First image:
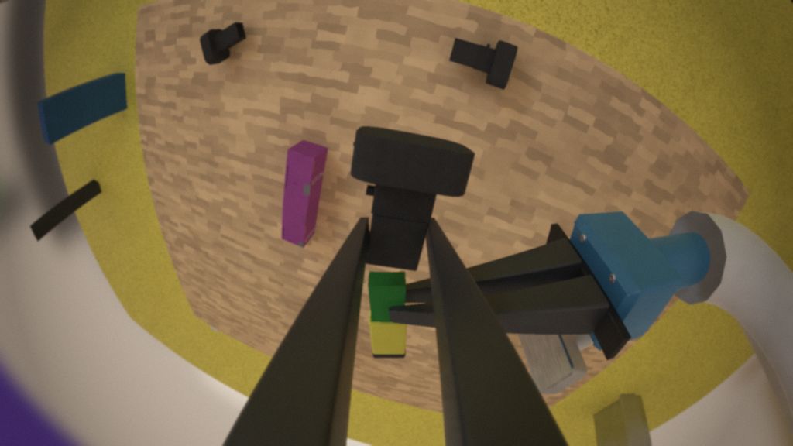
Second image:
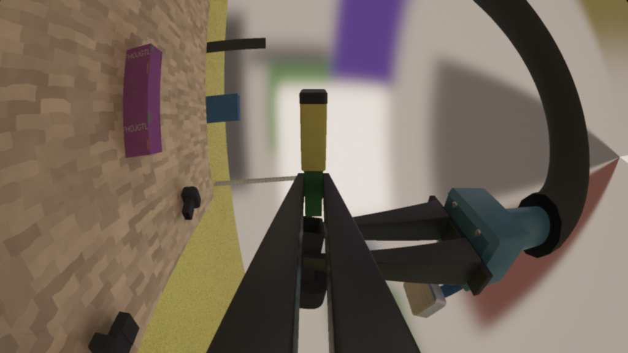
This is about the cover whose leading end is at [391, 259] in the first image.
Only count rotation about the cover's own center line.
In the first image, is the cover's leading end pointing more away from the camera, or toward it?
away
